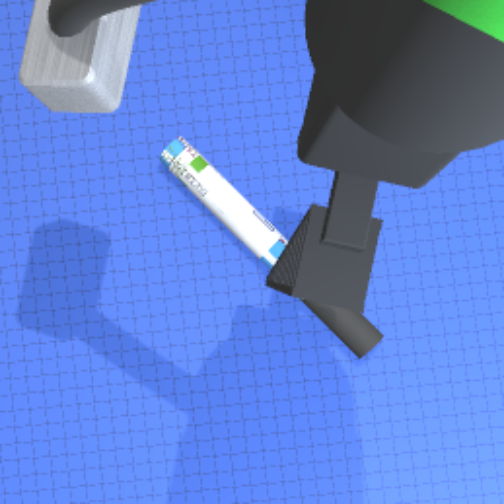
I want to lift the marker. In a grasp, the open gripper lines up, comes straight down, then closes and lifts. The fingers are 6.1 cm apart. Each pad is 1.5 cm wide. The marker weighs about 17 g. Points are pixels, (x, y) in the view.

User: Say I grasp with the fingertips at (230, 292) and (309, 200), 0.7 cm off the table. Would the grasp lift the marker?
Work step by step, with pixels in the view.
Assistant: Way in: clear.
The fingers overlap it by 0.9 cm from their tips.
Width at the pads: 1.6 cm
Once gripped, the pads press on it head-on.
Weight: about 17 g
Center of mass: (270, 247), 0.0 cm horizontally from the middle of where it's gripped
The pads can hold that.
Answer: Yes.
